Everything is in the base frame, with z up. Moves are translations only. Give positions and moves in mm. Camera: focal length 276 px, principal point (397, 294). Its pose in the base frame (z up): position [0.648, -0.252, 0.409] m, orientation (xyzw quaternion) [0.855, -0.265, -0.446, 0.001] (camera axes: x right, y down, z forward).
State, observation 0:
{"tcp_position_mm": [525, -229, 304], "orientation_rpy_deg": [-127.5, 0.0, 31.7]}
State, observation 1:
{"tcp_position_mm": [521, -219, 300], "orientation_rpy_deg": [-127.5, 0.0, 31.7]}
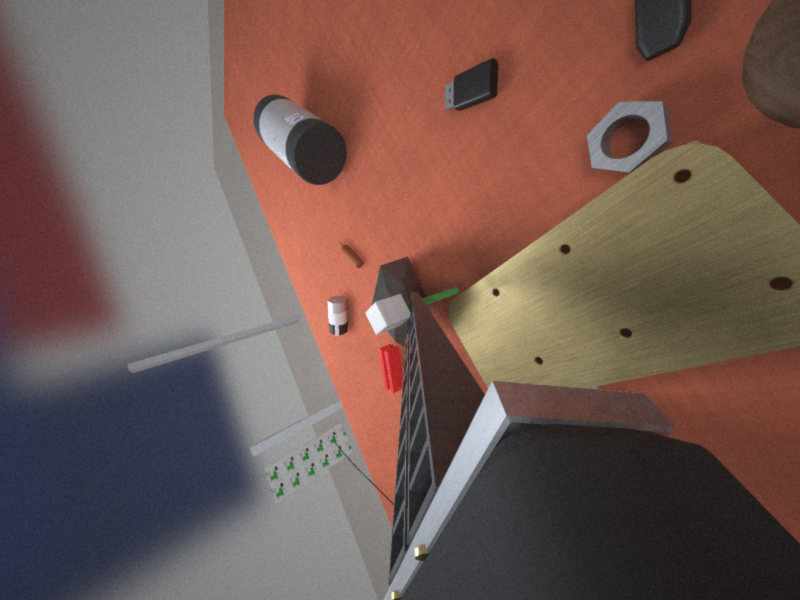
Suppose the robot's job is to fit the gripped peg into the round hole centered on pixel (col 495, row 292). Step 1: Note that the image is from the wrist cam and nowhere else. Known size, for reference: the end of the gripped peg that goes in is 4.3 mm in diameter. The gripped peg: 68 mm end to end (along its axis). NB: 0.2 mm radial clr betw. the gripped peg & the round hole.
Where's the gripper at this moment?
[521, -219, 300]
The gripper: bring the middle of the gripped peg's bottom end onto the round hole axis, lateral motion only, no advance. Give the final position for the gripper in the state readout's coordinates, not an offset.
[536, -233, 300]
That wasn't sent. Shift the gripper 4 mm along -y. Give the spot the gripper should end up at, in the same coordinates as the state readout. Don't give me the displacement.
[521, -223, 300]
